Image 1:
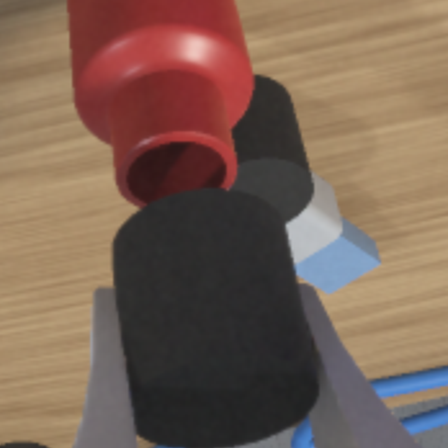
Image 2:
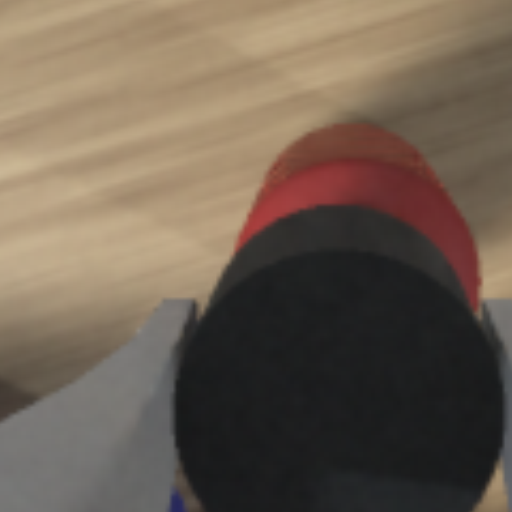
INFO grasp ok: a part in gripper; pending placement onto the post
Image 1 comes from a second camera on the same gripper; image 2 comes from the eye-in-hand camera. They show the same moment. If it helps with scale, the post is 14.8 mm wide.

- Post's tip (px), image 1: (176, 176)
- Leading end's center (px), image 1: (199, 244)
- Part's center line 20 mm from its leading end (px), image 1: (221, 397)
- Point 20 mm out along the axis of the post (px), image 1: (196, 315)
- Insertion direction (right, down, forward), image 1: [0.00, -0.71, 0.71]
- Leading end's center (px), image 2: (339, 336)
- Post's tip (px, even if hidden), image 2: (358, 315)
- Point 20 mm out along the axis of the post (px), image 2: (362, 378)
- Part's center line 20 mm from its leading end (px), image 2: (339, 409)
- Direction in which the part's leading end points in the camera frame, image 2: [0.00, -0.05, 1.00]
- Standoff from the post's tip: 9.8 mm
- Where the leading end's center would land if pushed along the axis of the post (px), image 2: (338, 308)
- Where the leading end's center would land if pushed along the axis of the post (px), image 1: (189, 179)

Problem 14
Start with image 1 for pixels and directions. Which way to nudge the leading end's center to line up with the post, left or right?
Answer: Left
